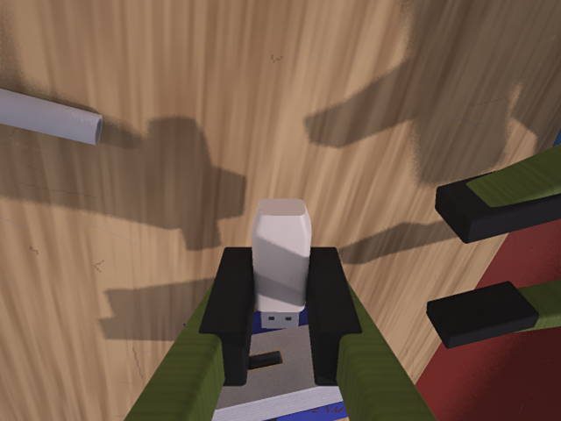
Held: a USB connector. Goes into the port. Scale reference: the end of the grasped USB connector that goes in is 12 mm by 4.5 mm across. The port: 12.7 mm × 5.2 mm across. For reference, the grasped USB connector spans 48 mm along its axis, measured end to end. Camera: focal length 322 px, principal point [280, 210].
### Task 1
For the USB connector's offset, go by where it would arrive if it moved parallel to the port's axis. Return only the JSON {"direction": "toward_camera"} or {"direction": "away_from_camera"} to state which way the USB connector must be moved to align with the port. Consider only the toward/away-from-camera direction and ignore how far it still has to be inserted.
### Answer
{"direction": "toward_camera"}
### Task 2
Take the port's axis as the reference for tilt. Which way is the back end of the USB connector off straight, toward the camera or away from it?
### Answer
Toward the camera, by 6.3°.
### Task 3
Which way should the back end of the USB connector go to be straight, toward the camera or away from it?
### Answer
Away from the camera, by 6.3°.
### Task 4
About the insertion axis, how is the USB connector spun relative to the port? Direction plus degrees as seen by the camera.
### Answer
CW 13.8°
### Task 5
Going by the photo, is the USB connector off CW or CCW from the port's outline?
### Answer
It's off 13.8° CW.
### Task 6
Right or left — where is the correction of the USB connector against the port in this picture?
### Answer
Left
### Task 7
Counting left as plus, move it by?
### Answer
5.0 mm
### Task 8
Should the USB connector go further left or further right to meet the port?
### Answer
left
